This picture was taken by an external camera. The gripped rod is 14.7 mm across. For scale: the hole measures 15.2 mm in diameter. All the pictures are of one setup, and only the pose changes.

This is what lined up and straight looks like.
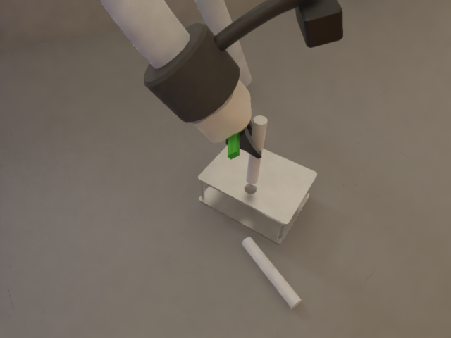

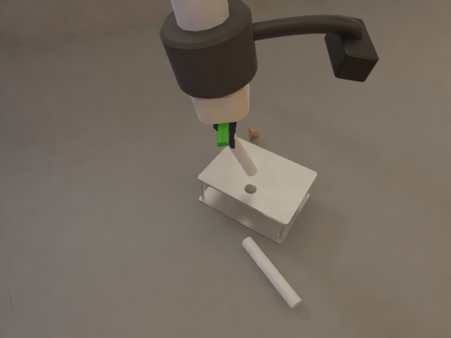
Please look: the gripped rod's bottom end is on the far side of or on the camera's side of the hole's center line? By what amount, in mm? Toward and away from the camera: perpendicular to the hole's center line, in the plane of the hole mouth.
3.1 mm to the far side

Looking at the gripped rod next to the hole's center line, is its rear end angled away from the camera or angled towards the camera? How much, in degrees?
3 degrees away

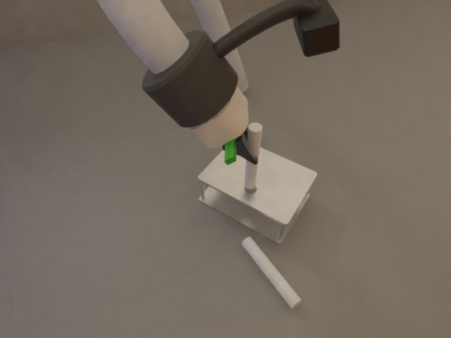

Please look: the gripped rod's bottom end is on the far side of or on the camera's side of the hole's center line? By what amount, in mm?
1.9 mm to the camera's side

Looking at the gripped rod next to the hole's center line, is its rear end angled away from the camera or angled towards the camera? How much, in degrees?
1 degree towards

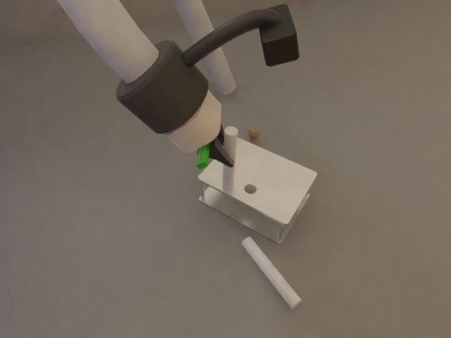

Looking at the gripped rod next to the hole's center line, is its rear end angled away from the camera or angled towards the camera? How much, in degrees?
0 degrees

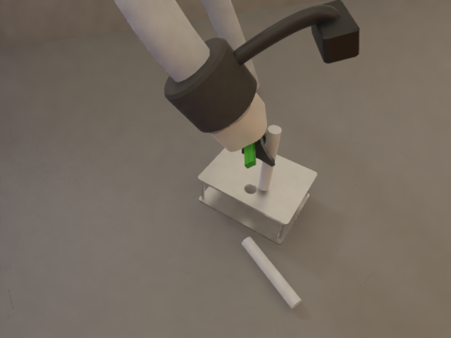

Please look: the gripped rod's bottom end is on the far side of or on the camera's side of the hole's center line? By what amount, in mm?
4.2 mm to the far side

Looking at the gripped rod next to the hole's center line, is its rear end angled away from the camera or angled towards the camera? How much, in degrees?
0 degrees

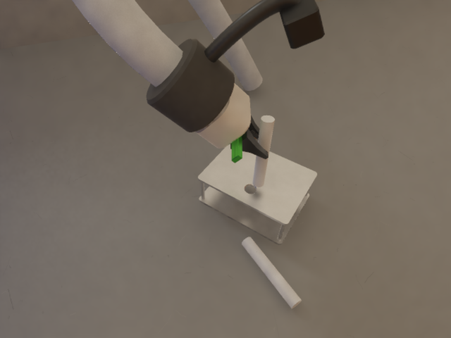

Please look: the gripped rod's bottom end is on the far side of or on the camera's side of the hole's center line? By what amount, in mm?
1.9 mm to the far side

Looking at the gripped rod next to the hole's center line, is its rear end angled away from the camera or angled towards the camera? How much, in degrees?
6 degrees away

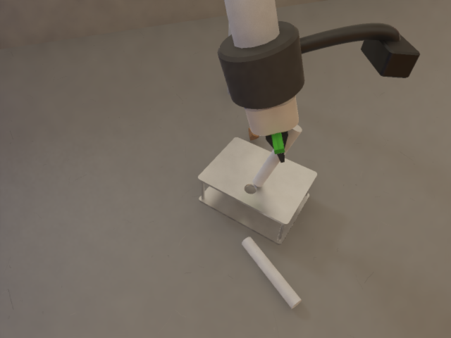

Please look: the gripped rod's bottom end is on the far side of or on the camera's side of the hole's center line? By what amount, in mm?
8.3 mm to the far side

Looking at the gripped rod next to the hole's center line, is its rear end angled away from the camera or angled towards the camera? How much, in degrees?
8 degrees away

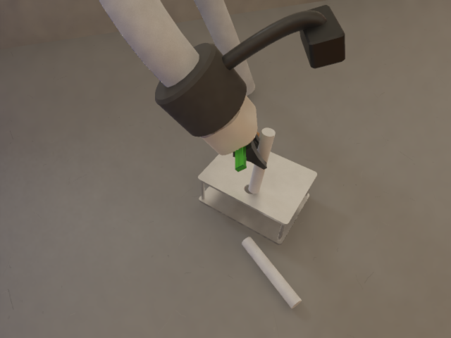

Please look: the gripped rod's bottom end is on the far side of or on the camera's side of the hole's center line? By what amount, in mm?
0.6 mm to the camera's side

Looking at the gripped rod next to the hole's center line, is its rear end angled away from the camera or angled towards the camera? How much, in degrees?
2 degrees away
